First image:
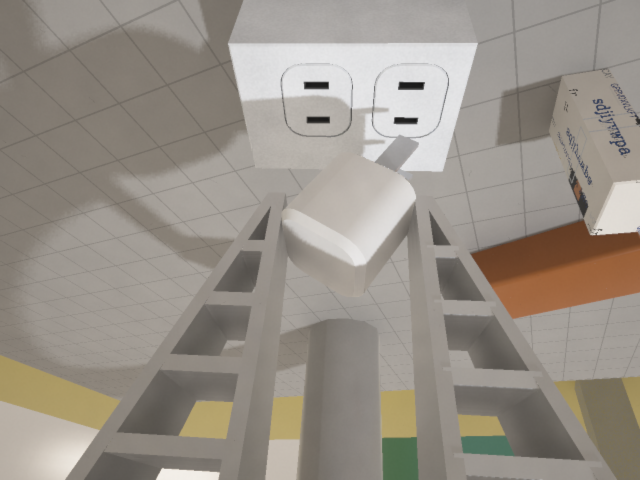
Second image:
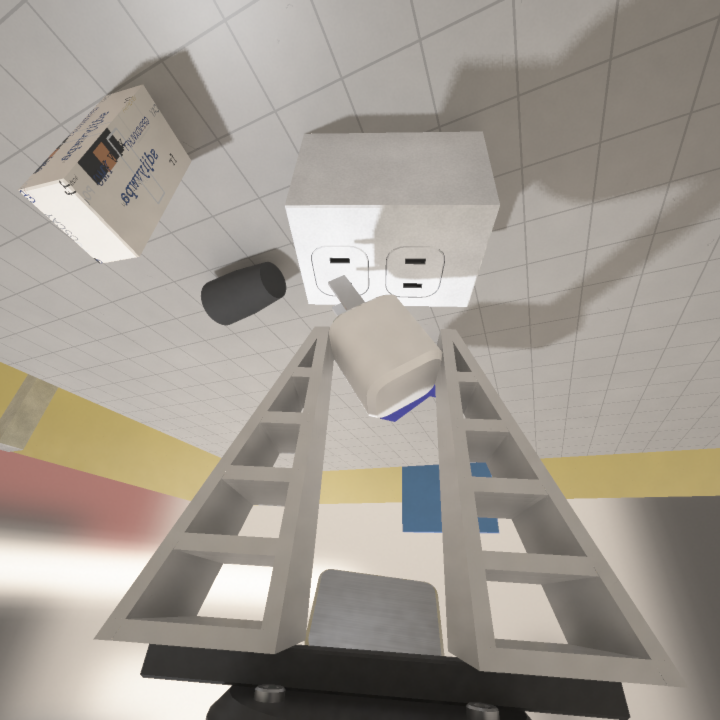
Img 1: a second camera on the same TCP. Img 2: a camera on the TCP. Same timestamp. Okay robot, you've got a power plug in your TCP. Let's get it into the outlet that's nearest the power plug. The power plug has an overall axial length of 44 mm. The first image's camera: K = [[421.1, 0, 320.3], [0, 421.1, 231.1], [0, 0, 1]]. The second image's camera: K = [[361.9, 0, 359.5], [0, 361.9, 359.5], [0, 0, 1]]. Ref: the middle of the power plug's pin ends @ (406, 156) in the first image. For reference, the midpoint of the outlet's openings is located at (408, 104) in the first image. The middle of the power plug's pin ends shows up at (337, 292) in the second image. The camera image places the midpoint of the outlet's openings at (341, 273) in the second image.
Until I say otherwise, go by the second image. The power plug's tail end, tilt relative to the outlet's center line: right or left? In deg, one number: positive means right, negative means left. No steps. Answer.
32
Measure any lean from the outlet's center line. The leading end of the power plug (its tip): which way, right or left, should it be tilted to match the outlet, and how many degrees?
Right, 32°
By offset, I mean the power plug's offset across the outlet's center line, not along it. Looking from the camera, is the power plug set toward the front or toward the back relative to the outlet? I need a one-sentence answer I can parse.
It is set toward the front.
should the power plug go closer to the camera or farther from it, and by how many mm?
farther from the camera, 6.6 mm
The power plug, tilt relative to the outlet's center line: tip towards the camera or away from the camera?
Away
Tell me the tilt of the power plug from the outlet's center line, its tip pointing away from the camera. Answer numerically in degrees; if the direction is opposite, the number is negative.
6
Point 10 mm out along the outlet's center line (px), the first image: (410, 125)
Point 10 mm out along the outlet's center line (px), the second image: (338, 292)
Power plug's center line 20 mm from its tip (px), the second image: (365, 331)
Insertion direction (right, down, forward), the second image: [0.06, -0.85, 0.53]
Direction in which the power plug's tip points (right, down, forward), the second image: [-0.49, -0.73, 0.48]
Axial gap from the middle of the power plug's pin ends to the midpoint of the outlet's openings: 16.0 mm
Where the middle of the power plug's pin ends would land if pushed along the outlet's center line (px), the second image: (341, 260)
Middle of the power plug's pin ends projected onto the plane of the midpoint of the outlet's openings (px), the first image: (403, 121)
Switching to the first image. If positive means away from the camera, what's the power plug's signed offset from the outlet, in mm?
+6.4 mm
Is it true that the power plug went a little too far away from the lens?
Yes
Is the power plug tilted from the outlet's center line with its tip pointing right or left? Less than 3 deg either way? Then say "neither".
Right
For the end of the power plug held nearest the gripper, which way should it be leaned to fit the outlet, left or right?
right
